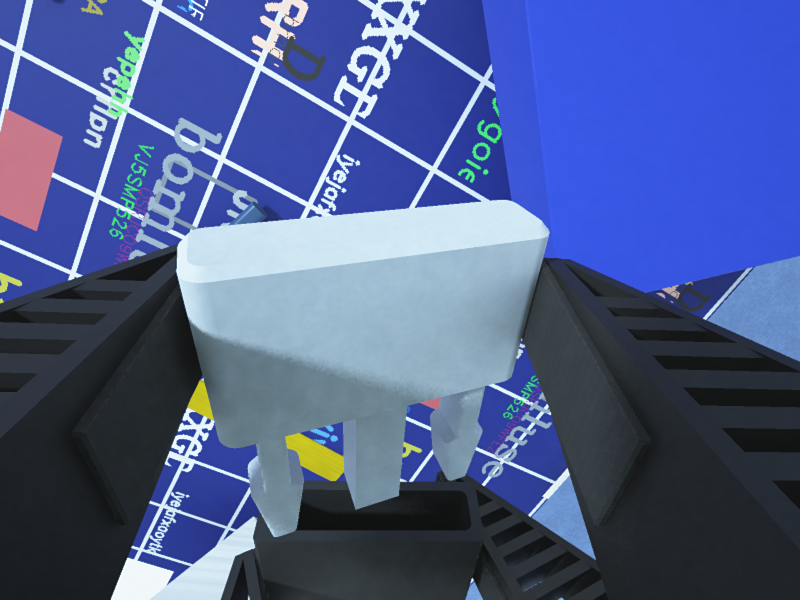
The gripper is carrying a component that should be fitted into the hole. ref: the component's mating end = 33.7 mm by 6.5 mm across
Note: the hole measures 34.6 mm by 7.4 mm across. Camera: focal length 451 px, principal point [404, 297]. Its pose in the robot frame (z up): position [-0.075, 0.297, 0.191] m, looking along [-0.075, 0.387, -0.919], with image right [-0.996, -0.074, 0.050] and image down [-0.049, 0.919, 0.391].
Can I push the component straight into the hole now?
Not yet. Twist the component 20° clockwise, as seen from its tail end. Shift the component 3.0 mm away from the camera. Then guide it straight in.
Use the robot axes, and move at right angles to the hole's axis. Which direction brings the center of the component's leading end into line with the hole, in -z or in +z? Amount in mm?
-z, 2.9 mm
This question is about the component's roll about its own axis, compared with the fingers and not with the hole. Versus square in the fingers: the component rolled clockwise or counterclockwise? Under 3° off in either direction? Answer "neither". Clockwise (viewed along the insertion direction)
counterclockwise
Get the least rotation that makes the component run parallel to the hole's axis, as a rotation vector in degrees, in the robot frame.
[0, 0, 0]
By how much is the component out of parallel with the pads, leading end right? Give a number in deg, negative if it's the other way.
0
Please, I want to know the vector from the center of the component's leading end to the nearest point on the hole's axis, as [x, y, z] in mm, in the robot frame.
[-0.2, -0.6, -2.9]
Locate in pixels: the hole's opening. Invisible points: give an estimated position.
[371, 509]
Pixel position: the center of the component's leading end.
[370, 485]
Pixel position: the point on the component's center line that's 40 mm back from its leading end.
[378, 259]
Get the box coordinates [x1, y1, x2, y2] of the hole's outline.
[265, 489, 472, 530]
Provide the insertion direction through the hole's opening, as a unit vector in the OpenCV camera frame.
[-0.06, 0.83, 0.55]
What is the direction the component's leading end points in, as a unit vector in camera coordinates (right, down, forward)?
[-0.06, 0.83, 0.55]
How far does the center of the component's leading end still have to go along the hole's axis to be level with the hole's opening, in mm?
11.4 mm
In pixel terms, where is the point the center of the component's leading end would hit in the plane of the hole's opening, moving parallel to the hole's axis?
[369, 526]
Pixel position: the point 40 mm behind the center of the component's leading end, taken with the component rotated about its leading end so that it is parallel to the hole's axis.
[378, 259]
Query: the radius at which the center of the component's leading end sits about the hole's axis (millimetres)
3.0 mm
